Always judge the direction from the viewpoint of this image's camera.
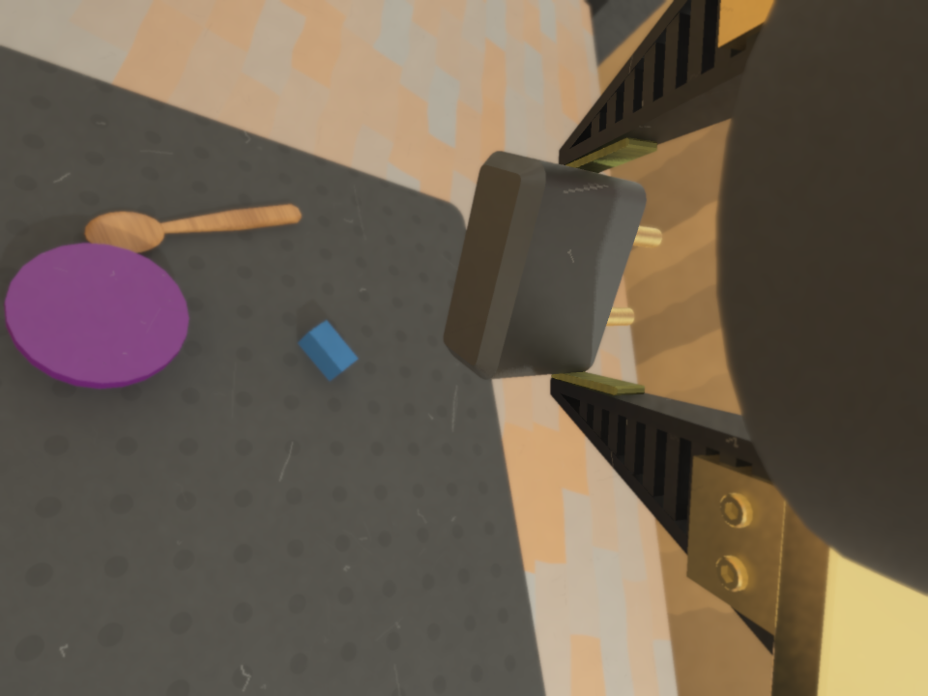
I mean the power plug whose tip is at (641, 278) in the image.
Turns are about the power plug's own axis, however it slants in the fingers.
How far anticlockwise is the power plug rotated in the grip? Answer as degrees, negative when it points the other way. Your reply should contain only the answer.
-19
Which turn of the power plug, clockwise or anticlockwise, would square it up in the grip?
Anticlockwise
